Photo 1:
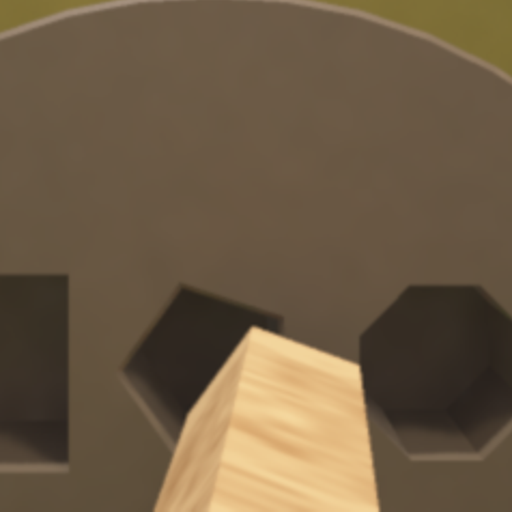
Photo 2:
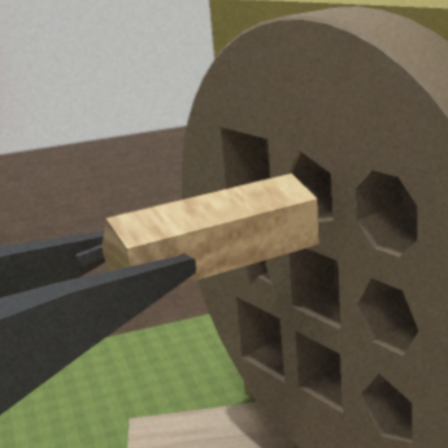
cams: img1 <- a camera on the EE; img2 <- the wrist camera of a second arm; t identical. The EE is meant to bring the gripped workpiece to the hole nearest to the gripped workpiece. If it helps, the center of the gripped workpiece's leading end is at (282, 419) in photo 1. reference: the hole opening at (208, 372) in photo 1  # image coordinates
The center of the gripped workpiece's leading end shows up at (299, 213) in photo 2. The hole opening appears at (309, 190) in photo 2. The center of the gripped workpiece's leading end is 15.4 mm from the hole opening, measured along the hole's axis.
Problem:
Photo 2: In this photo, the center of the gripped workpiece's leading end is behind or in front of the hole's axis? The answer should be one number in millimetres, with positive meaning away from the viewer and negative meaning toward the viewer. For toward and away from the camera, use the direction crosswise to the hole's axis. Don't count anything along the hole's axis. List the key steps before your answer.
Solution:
Photo 2: leading end at (299, 213), hole at (309, 190)
Photo 1: leading end at (282, 419), hole at (208, 372)
Let g be the gap along the axis, d the offset away from photo 2's camera, and s the offset downward in photo 2
s ≈ 7.3 mm
In photo 2 it looks 6.3 mm out along the axis: 0.79 g + 0.62 d - 0.01 s = 6.3
In photo 1 it looks 11.2 mm across the axis (right is positive): -0.95 d + 0.32 s = 11.2
Solving: g = 15.4 mm, d = -9.3 mm
Answer: -9.3
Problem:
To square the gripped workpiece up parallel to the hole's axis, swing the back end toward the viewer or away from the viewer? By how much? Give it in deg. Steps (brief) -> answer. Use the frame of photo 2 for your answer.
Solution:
Leading end at (299, 213)
50 mm back along its center line: (183, 244)
If it were straight, that would be at (192, 250)
The difference has a component of 8.0 px away from the viewer
At about 1.35 px/mm, that's 8.0 / 1.35 = 5.9 mm
Its back end leans asin(5.9 / 50) = 7° that way, so its leading end points toward the viewer
Answer: Toward, 7 degrees
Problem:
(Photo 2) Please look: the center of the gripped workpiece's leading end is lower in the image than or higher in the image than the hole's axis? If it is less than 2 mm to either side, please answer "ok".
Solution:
Lower
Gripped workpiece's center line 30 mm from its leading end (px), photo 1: (274, 495)
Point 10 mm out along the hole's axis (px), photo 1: (210, 390)
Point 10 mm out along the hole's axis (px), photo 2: (290, 196)
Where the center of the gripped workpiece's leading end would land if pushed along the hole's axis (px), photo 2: (328, 202)
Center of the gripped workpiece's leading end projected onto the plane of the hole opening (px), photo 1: (273, 388)
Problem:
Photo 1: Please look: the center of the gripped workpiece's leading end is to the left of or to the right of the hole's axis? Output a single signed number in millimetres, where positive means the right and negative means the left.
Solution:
10.8
